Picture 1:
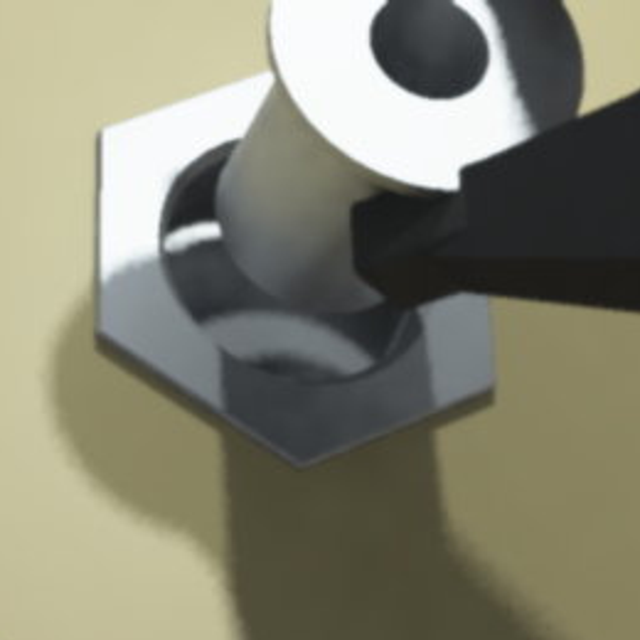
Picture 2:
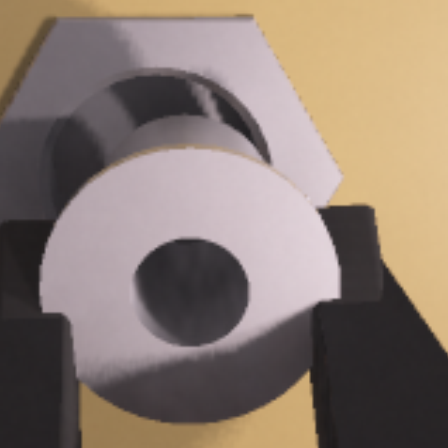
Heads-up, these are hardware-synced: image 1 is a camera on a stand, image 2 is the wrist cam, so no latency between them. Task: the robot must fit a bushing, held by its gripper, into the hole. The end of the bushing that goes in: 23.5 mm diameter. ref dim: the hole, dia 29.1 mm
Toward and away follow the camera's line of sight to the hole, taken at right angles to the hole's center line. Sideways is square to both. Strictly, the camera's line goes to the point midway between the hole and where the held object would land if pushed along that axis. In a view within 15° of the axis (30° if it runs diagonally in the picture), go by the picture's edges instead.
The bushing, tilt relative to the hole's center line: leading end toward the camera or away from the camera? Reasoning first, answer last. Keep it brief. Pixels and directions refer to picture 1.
If it were straight, the bushing would be seen about 38° from end-on
It's seen about 35° from end-on
Its tail end leans 38 - 35 = 3° toward the camera, so its leading end points away from the camera
Final answer: away
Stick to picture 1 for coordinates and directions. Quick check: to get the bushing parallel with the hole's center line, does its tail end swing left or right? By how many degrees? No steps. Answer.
0°
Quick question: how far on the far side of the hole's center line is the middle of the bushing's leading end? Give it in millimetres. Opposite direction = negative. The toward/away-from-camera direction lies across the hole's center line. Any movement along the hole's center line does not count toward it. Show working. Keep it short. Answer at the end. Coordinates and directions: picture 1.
Picture 1: leading end at [318, 217], hole at [297, 256]
Picture 2: leading end at [185, 199], hole at [155, 182]
Let g be the gap along the axis, d the offset away from picture 1's camera, and s the offset to the right in picture 1
s ≈ -0.3 mm
In picture 1 it looks 4.7 mm out along the axis: 0.6 g + 0.8 d = 4.7
In picture 2 it looks 3.7 mm across the axis (right is positive): 0.84 d - 0.54 s = 3.7
Solving: g = 2.2 mm, d = 4.2 mm
Final answer: 4.2
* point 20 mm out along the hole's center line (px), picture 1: [363, 156]
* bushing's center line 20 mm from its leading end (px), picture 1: [381, 119]
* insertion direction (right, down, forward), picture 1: [-0.17, 0.39, 0.91]
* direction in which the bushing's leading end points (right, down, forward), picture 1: [-0.14, 0.36, 0.92]
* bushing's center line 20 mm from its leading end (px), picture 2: [187, 250]
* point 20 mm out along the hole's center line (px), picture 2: [159, 234]
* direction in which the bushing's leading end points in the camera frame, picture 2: [-0.09, -0.13, 0.99]
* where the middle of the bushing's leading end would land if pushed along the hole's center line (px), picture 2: [184, 194]
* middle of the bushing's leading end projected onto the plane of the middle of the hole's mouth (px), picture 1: [312, 228]
